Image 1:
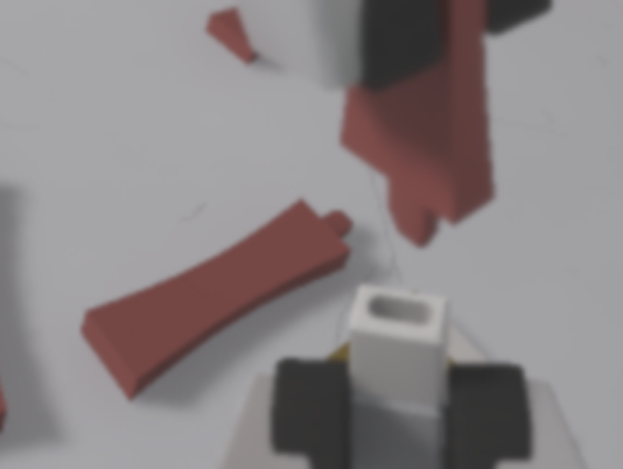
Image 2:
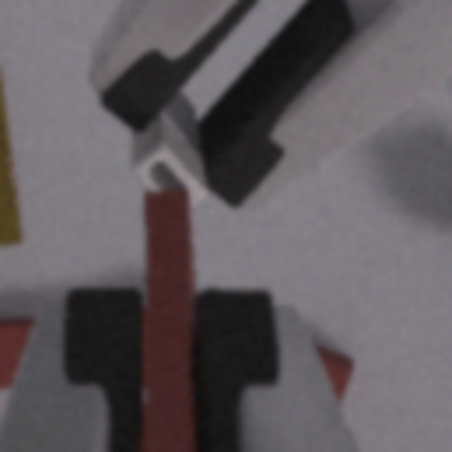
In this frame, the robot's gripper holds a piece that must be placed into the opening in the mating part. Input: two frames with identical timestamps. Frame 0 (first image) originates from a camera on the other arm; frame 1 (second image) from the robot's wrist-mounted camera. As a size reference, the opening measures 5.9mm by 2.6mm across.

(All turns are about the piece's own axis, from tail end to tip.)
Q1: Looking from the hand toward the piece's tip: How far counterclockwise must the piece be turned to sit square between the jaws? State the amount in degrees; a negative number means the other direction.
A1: -4.5
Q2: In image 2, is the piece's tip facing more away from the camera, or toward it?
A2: Away
